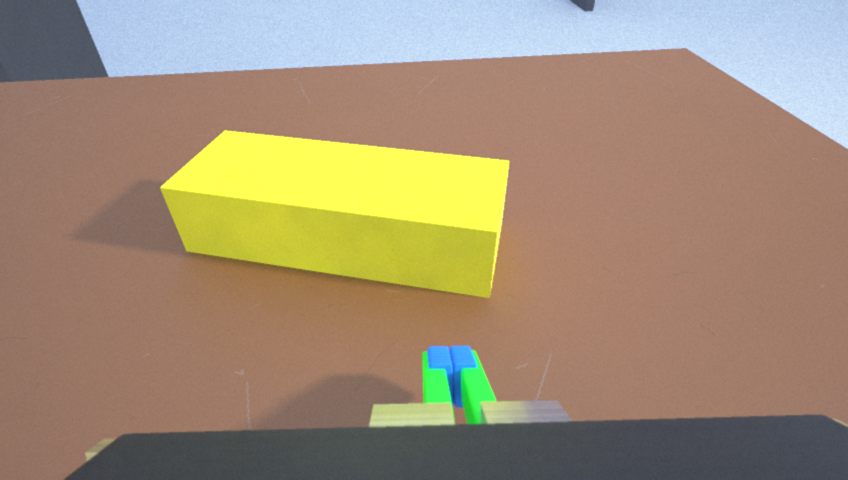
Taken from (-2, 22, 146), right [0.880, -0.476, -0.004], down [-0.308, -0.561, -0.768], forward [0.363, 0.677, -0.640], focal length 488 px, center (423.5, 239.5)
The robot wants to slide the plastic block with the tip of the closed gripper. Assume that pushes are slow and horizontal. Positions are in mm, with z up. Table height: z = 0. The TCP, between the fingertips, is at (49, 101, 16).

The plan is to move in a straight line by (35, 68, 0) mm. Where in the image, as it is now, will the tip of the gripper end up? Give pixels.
(439, 219)

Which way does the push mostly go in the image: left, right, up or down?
up

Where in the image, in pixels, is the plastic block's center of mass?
(345, 206)

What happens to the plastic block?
It slides, and turns counterclockwise by about 20° (seen from above).

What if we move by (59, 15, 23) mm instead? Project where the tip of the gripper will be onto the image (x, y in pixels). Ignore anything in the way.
(574, 228)

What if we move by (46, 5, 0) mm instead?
(551, 305)

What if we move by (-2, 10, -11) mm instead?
(428, 367)

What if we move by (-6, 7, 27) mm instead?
(422, 299)

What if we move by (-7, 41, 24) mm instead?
(370, 241)
